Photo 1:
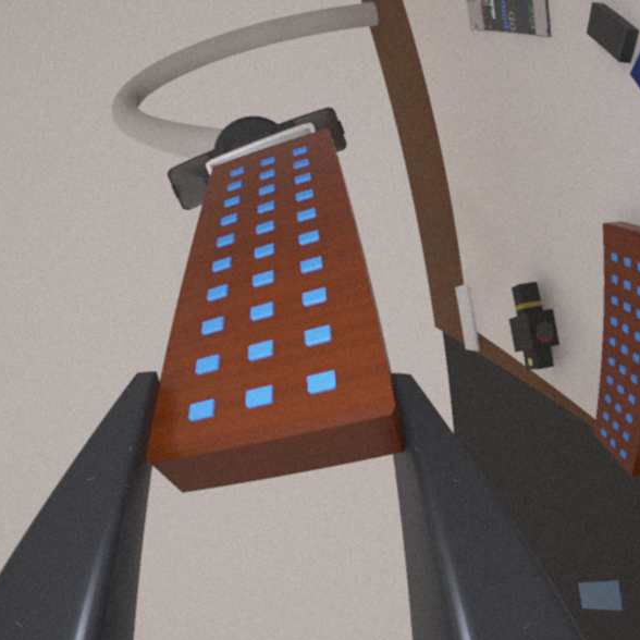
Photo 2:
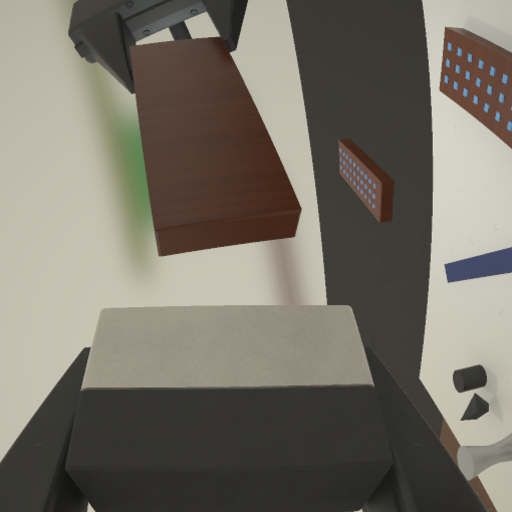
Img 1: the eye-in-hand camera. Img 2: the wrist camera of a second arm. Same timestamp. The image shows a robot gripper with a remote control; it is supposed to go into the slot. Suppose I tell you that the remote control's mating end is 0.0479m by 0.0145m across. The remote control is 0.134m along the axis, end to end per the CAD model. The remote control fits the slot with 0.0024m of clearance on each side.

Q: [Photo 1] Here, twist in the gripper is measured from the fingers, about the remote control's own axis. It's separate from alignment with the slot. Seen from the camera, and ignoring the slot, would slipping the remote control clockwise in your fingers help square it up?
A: Yes

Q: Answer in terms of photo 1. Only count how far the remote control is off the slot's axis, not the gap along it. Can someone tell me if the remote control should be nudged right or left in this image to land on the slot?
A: It should be nudged left.

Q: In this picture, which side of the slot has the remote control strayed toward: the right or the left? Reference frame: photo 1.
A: It has strayed toward the right.

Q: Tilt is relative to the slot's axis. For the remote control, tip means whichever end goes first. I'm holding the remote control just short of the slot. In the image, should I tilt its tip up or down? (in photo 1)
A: Down

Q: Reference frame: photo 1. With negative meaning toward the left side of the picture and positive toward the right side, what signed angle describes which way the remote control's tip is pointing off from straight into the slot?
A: +4°

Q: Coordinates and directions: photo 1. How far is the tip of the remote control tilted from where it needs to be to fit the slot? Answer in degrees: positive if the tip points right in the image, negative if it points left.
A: +4°

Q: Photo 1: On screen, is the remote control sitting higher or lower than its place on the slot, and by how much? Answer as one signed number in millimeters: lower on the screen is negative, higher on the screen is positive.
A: +4 mm

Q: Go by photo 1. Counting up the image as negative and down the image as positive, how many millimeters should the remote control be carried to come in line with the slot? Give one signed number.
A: +4 mm
